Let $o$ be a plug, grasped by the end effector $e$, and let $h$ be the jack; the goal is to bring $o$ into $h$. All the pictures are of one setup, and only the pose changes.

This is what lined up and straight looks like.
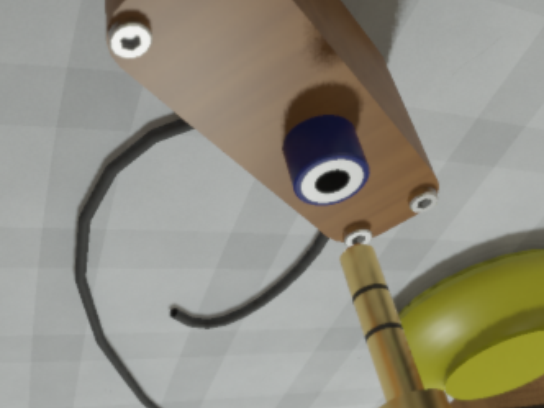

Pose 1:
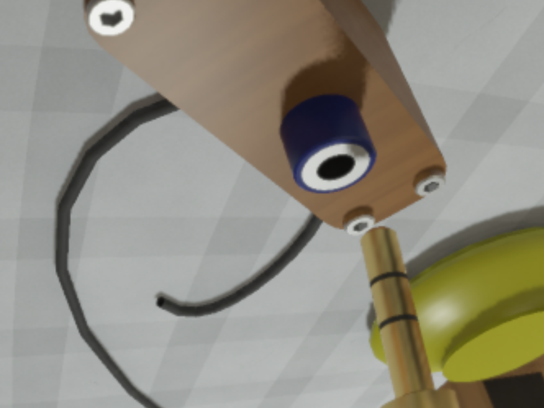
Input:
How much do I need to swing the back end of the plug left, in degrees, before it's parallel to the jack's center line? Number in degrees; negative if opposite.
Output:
-7
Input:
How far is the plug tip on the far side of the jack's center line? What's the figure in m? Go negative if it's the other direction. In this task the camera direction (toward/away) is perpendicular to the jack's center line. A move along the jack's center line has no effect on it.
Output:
+0.0066
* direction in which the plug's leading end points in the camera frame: [-0.23, -0.89, 0.39]
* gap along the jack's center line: 0.0110 m

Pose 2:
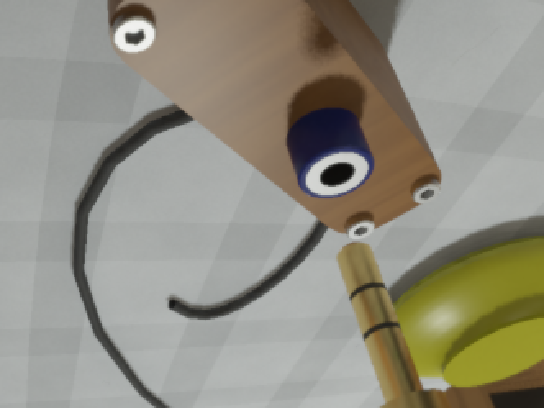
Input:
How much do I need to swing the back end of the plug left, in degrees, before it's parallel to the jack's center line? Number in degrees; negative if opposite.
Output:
0
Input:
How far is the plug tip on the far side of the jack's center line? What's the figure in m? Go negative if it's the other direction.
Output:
-0.0002
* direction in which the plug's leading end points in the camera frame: [-0.34, -0.83, 0.44]
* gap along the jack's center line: 0.0164 m

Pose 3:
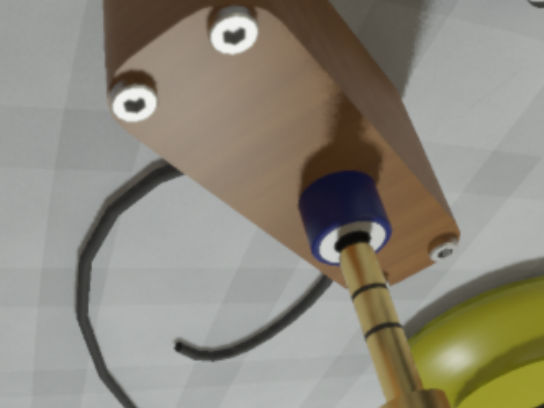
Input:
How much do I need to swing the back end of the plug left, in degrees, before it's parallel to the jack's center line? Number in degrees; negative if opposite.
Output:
0
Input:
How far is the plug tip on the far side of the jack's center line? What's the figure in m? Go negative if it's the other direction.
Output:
-0.0001
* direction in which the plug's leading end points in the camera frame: [-0.33, -0.83, 0.45]
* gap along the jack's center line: 0.0017 m

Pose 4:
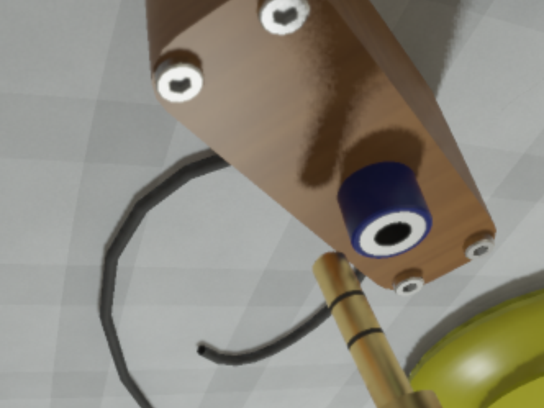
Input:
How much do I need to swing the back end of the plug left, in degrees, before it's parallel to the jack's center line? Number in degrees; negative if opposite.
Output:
+7
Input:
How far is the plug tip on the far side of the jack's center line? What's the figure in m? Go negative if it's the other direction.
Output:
+0.0003
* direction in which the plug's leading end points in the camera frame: [-0.44, -0.79, 0.43]
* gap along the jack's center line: 0.0005 m

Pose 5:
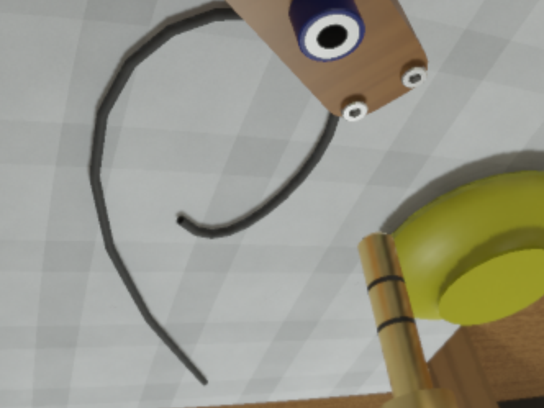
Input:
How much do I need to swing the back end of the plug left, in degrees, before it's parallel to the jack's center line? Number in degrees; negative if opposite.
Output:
-5
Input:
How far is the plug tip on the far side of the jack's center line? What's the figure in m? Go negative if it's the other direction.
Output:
+0.0012
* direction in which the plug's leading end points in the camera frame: [-0.25, -0.87, 0.43]
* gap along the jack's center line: 0.0508 m

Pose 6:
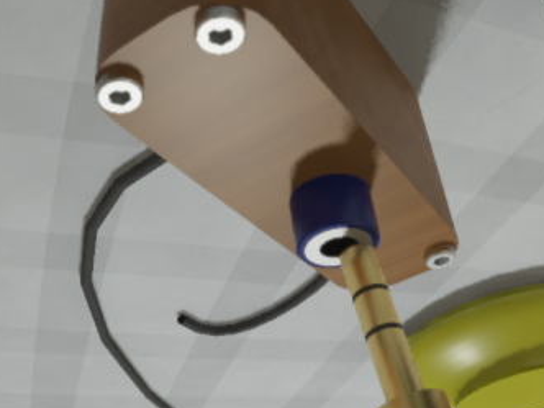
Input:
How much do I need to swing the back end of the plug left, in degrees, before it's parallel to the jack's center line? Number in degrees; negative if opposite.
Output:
+6
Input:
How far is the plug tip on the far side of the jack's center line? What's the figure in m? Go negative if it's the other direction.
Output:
+0.0017
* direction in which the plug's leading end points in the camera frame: [-0.32, -0.82, 0.46]
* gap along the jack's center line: 0.0004 m

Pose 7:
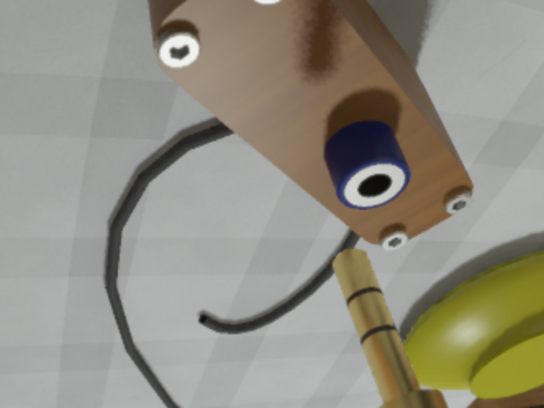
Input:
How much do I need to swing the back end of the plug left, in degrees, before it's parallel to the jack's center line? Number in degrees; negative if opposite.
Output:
+1
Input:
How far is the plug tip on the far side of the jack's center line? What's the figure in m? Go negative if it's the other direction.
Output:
-0.0033
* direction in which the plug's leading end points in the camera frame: [-0.35, -0.81, 0.48]
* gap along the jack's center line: 0.0148 m
